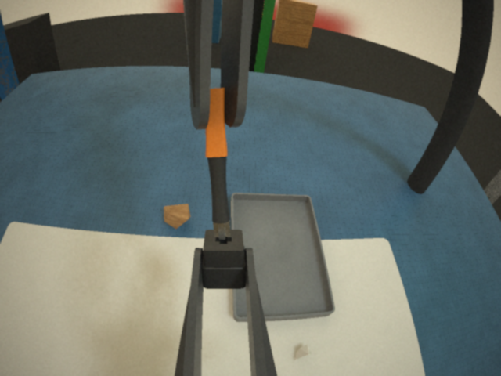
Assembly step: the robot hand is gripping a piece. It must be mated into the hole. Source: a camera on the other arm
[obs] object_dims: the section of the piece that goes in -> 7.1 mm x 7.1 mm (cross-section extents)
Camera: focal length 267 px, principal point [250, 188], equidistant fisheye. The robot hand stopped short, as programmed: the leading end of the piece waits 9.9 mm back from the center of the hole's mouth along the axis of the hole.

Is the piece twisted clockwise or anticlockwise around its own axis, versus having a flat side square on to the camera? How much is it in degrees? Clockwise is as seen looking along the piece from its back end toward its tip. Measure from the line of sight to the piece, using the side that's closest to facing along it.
Unclear from this view: probably between 19° clockwise and 11° anticlockwise. I'd look again from closer, or from another side.

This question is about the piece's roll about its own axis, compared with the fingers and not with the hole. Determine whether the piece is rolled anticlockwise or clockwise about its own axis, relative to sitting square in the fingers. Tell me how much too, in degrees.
Unclear from this view: probably between 35° clockwise and 5° clockwise. I'd look again from closer, or from another side.

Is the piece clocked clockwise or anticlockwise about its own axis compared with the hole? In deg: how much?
Hard to tell from this view: probably between 20° clockwise and 10° anticlockwise. A closer look or another angle would help.

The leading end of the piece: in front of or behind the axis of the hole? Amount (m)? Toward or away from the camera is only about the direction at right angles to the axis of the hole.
In front, 0.012 m

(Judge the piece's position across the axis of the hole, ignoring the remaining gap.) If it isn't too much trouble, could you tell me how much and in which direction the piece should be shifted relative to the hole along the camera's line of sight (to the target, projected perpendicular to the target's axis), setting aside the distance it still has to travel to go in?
12 mm away from the camera

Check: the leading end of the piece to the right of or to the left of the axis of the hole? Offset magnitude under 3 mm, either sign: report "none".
none

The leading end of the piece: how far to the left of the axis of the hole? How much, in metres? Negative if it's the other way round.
0.001

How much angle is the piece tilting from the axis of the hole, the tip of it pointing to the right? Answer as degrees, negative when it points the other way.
3

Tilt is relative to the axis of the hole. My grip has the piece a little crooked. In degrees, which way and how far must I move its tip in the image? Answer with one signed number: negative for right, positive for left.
3°
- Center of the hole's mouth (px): [223, 239]
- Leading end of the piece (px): [222, 235]
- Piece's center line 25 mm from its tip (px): [218, 182]
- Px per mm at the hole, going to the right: 2.0
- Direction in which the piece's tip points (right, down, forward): [0.02, 0.93, 0.37]
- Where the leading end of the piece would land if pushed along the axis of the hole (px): [222, 253]
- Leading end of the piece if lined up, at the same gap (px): [223, 222]
